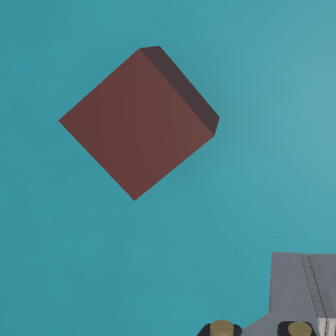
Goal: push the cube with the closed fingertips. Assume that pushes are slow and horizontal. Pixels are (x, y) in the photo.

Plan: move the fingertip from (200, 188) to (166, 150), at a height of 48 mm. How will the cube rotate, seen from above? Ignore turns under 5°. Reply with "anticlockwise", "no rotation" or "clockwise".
no rotation
